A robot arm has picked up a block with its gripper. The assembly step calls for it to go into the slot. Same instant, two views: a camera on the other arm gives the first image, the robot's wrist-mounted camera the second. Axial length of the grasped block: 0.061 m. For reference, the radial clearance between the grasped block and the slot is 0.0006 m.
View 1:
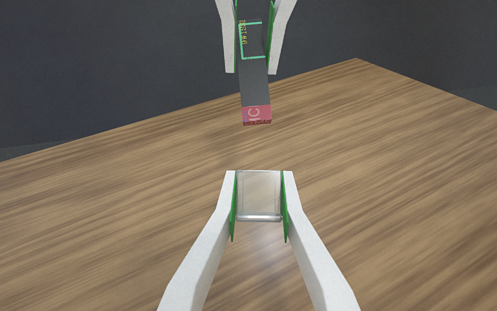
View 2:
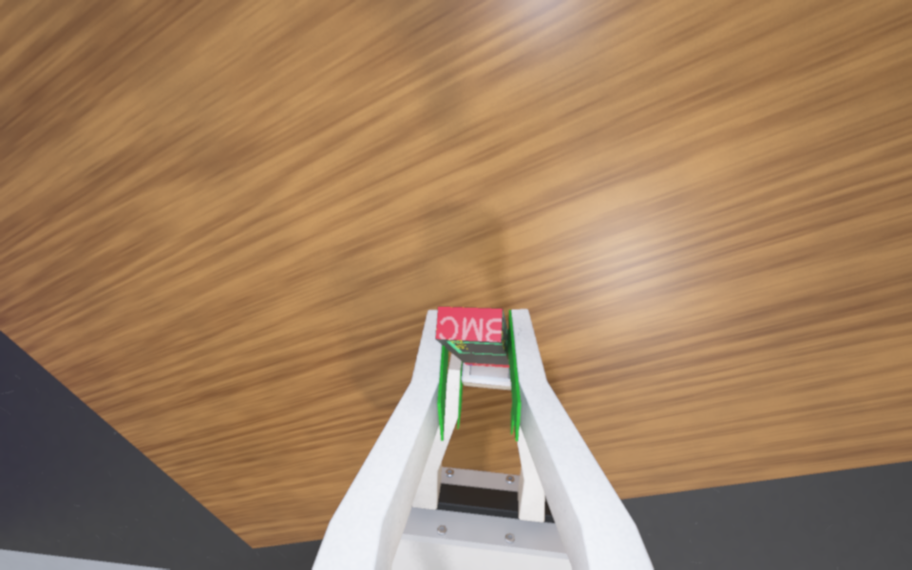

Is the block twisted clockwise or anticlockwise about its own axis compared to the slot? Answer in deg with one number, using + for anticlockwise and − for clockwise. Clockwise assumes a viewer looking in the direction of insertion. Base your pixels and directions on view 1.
2
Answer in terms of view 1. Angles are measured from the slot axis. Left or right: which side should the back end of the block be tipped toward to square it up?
Right
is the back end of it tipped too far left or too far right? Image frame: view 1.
left
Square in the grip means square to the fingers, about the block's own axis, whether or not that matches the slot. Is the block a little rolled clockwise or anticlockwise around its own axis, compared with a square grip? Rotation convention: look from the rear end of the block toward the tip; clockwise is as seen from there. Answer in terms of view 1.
clockwise
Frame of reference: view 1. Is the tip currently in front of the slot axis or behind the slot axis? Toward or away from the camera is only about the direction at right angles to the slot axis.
behind
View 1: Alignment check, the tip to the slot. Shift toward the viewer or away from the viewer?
toward
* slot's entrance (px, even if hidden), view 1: (259, 171)
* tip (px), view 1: (257, 122)
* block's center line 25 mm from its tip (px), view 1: (253, 80)
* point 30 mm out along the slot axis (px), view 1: (259, 117)
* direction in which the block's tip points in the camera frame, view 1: [0.09, 0.99, -0.15]
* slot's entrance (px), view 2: (490, 365)
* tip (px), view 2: (489, 355)
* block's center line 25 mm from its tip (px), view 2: (482, 345)
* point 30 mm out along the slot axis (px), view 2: (492, 357)
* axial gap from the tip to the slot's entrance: 27.4 mm
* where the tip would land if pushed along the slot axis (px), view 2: (487, 362)
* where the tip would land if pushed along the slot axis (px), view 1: (256, 171)
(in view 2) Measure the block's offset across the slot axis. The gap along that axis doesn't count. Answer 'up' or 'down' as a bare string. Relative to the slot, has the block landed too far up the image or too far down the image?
up
